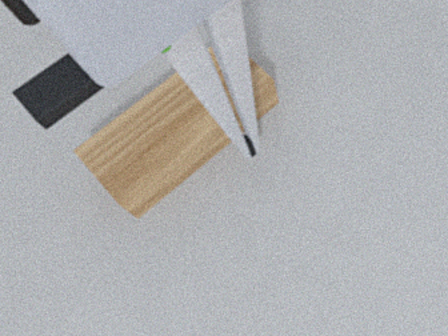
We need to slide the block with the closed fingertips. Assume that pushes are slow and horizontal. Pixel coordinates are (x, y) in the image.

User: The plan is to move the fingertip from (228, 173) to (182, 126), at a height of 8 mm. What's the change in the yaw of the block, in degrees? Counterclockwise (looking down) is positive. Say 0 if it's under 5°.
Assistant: 0
